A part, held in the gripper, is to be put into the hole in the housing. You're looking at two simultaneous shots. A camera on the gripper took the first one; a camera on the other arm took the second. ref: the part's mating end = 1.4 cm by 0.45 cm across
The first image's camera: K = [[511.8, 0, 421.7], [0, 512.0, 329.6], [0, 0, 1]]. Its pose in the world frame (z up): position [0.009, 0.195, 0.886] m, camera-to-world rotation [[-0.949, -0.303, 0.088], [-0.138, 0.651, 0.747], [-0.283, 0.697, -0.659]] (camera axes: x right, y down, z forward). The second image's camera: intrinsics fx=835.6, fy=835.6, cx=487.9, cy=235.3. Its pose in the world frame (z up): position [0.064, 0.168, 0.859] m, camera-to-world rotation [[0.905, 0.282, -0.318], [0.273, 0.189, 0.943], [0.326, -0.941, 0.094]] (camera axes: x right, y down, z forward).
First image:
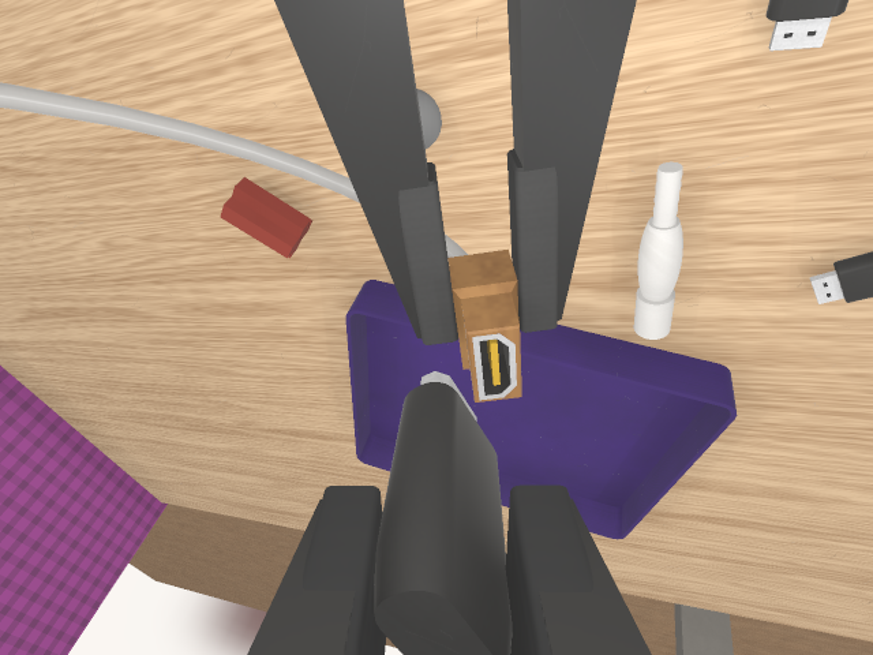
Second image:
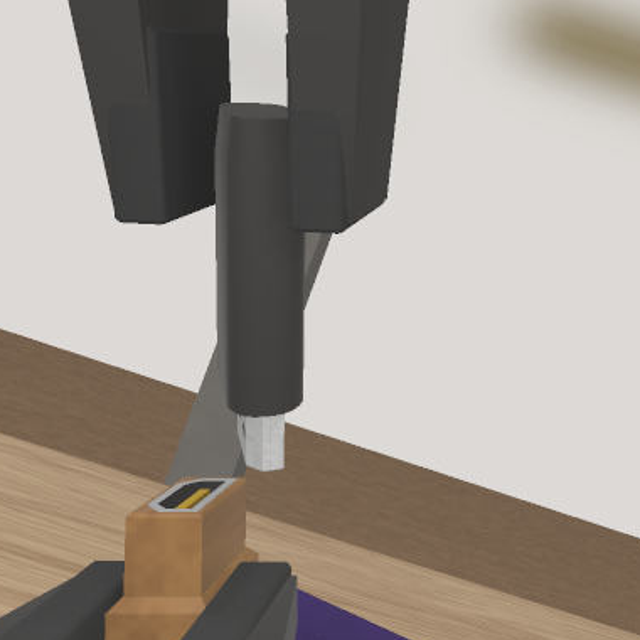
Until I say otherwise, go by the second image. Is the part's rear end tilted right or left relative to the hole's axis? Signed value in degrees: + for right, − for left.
-1

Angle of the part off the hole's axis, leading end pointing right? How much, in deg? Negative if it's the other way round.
+1

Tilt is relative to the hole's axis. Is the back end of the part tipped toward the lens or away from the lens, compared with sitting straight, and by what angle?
Toward the lens, 17°

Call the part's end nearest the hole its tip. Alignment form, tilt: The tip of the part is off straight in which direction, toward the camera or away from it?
The tip is off straight by 17° away from the camera.

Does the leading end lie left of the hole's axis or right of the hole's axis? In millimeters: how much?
Right, 8.6 mm

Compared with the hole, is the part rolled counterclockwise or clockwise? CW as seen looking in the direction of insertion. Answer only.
Counterclockwise

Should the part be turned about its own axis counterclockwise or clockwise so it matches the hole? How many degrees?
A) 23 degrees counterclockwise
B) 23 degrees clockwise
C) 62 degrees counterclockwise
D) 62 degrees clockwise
B

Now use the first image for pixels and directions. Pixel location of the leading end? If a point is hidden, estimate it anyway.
(452, 401)

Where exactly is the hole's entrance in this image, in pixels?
(496, 367)

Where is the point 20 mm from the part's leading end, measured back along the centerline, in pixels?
(449, 476)

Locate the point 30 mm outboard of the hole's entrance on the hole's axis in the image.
(524, 516)

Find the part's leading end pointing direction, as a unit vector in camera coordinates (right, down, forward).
[0.07, -0.42, 0.90]

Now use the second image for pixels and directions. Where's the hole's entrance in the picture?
(191, 493)

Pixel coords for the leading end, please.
(258, 446)

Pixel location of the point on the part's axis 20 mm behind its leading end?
(258, 306)

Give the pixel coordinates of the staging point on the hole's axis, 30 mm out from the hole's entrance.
(195, 270)

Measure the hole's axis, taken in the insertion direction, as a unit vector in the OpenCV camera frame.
[-0.01, 1.00, -0.04]

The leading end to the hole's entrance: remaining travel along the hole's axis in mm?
6.2 mm

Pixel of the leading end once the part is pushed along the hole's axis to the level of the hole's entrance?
(257, 492)

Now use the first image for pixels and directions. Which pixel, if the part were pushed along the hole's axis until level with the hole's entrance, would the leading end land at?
(449, 376)
